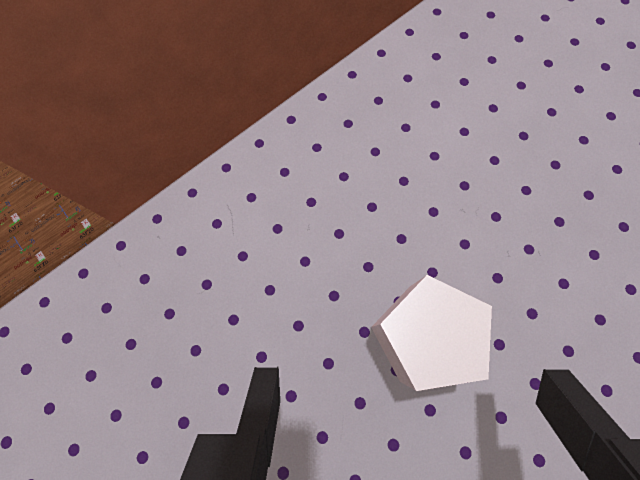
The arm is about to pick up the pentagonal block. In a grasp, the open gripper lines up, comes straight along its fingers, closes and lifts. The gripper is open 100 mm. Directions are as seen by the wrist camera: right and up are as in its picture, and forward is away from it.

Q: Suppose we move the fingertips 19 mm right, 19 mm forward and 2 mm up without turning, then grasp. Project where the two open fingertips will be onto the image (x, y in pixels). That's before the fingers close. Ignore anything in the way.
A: (326, 362) and (556, 364)

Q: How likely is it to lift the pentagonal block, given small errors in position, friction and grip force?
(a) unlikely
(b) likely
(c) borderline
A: c

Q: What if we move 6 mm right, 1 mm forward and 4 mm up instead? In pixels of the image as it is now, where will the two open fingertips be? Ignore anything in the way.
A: (294, 372) and (553, 374)

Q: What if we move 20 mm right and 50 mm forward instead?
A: (327, 347) and (521, 349)
